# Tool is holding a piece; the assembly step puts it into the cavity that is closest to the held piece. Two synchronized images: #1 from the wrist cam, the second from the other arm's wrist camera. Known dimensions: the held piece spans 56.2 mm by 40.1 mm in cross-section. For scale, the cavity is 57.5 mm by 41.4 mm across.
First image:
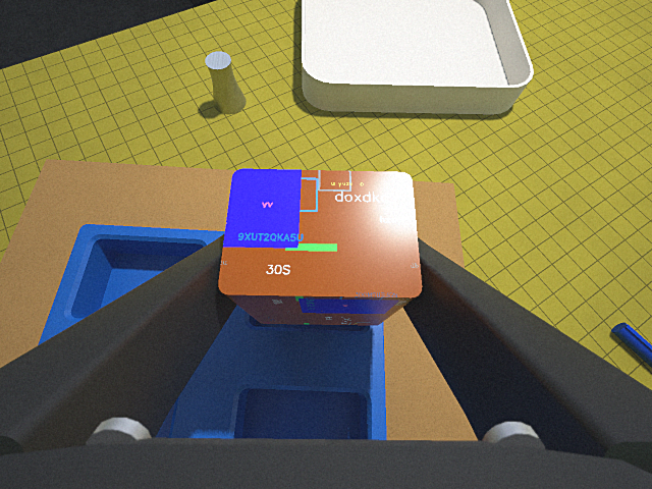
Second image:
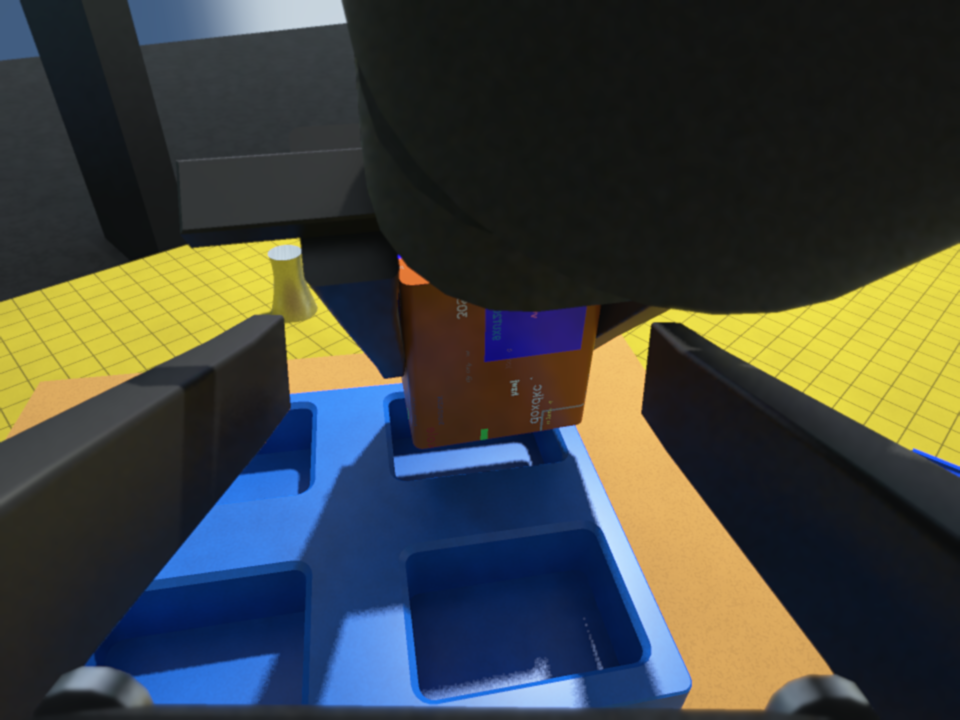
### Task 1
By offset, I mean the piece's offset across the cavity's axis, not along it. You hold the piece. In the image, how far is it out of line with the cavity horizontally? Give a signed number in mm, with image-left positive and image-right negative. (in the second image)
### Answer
-5.1 mm

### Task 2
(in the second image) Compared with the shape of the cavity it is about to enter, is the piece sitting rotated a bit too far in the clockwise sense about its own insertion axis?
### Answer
No

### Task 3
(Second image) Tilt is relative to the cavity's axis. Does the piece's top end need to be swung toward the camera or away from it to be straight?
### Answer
The top end needs to be swung away from the camera.

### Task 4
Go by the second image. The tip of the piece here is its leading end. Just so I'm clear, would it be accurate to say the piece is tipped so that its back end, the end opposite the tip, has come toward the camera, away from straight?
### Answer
Yes

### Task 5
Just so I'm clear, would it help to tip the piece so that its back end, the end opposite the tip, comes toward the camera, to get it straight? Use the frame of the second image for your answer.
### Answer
No
